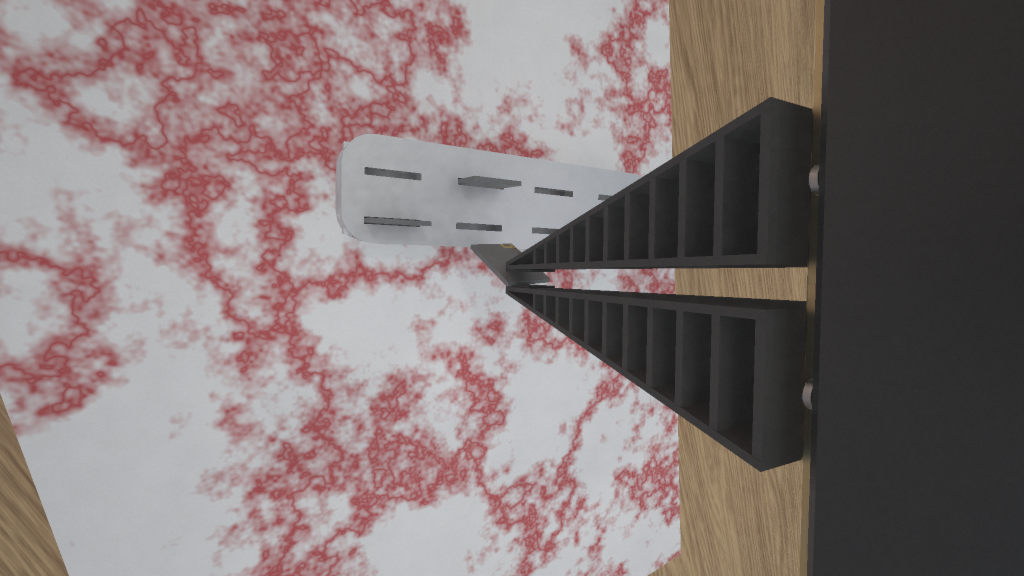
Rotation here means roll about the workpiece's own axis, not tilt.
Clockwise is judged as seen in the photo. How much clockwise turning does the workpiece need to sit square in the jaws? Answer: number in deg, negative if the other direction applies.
+4
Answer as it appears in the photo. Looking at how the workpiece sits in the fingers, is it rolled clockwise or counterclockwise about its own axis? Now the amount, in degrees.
counterclockwise, 4 degrees
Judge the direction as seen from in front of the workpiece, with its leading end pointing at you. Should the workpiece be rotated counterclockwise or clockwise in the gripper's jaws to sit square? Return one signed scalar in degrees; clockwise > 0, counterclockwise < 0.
-4
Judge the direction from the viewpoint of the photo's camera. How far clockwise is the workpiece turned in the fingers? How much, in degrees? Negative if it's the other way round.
-4
